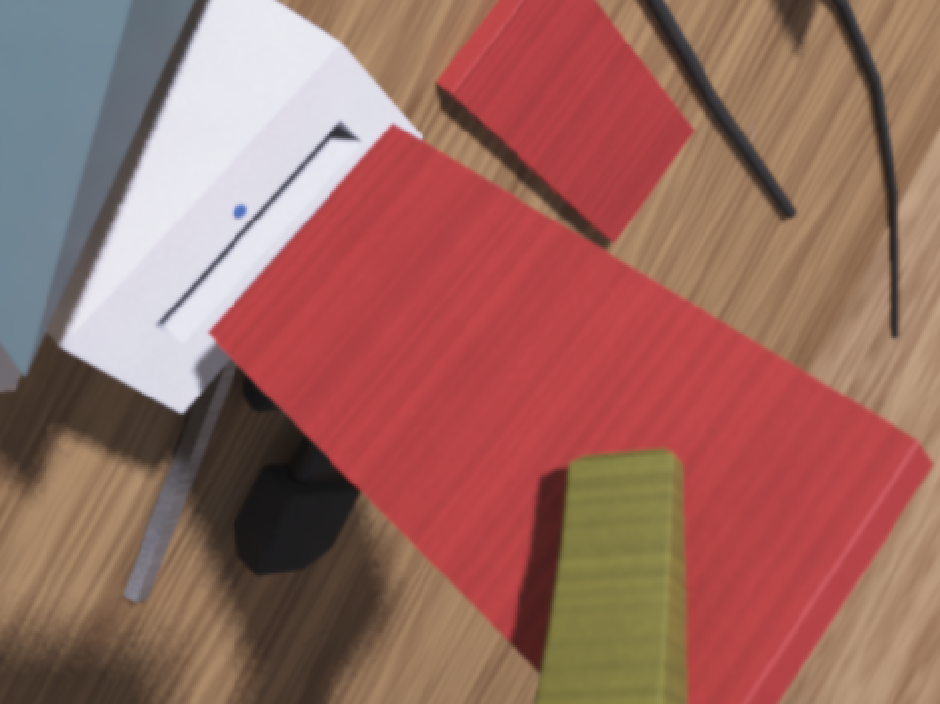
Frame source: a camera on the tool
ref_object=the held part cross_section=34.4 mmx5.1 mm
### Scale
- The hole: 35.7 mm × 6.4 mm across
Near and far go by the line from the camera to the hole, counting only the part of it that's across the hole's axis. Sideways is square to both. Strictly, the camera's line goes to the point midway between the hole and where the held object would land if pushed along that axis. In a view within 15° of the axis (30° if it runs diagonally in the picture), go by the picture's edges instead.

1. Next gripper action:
Swing the held part's back end 11° to the far side, pivoting on its leading end. Move the held part 4 mm toward the bottom of the picture and 5 mm to the far side. Then slide it straight in.
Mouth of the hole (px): x=263, y=229
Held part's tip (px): x=313, y=234
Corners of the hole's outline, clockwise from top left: x=340, y=119, x=362, y=142, x=183, y=343, x=154, y=325
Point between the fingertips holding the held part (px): x=642, y=472
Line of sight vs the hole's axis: 47°
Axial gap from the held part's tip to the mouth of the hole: 12 mm
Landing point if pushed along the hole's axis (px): x=260, y=191
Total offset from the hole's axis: 6 mm
